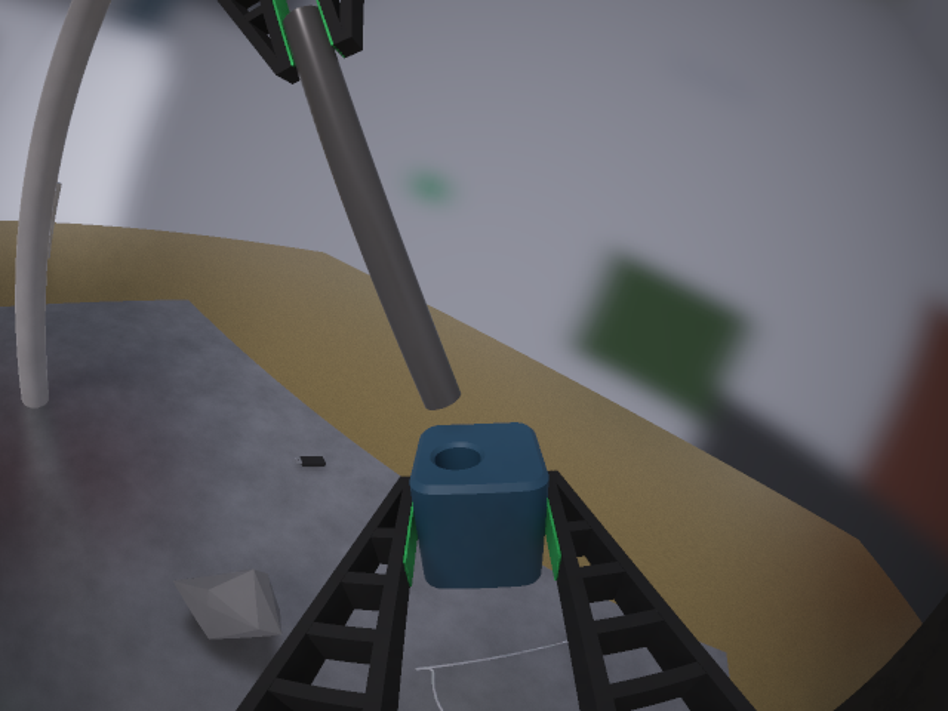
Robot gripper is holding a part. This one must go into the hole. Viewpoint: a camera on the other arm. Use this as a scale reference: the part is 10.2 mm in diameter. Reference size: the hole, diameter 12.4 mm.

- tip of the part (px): (442, 399)
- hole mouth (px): (457, 455)
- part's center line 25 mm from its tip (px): (407, 312)
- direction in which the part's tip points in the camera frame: [0.32, 0.88, 0.35]
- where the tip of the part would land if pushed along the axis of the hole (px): (446, 444)

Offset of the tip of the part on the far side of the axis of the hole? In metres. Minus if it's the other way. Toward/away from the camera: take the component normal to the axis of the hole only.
+0.0061

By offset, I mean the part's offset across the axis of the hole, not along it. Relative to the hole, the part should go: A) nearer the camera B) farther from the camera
A

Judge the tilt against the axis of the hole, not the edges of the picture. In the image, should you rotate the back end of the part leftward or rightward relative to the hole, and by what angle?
Rightward, 17°

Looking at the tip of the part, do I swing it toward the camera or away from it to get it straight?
Toward

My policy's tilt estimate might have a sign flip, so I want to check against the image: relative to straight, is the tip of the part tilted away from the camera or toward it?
The tip is tilted away from the camera.
